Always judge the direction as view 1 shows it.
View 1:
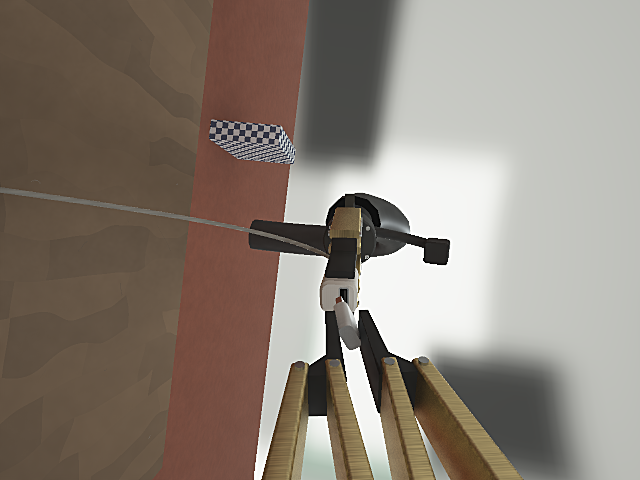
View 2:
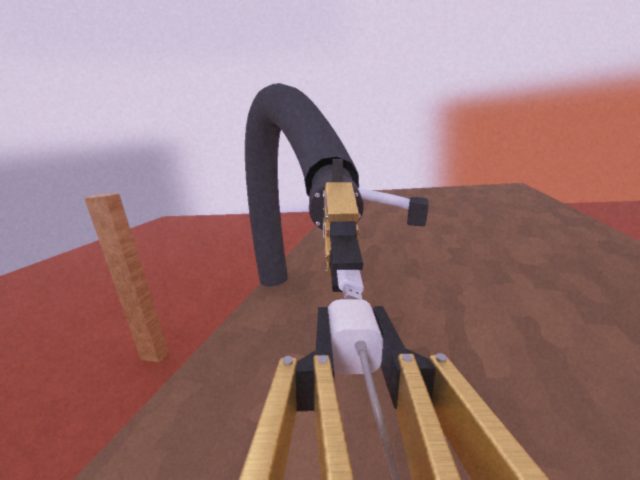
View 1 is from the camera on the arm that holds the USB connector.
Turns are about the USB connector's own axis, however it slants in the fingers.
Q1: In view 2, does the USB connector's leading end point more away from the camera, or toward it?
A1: Toward
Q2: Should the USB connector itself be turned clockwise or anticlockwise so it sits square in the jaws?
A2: Clockwise
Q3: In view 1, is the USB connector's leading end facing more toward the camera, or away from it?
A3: Away
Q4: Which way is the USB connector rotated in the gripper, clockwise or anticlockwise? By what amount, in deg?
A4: Anticlockwise, 28°
